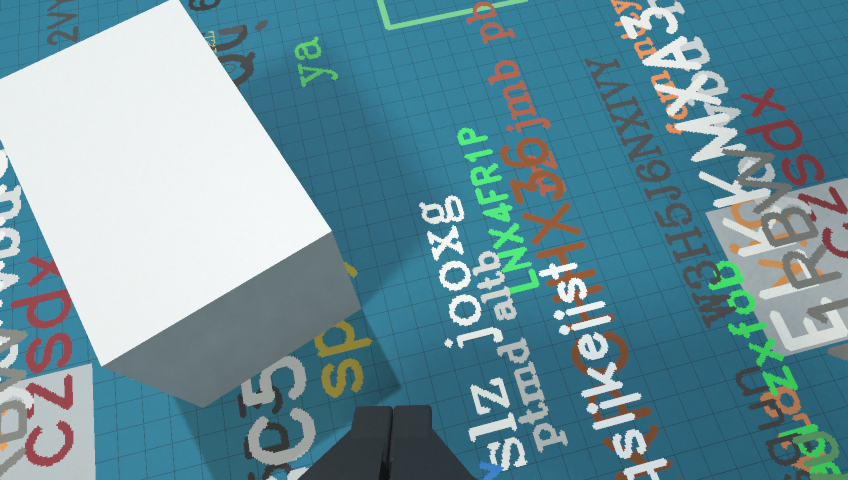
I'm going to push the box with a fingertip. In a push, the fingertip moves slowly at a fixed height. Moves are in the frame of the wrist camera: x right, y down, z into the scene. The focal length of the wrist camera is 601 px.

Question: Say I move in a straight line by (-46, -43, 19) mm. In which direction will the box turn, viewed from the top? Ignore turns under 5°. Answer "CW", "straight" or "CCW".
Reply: straight
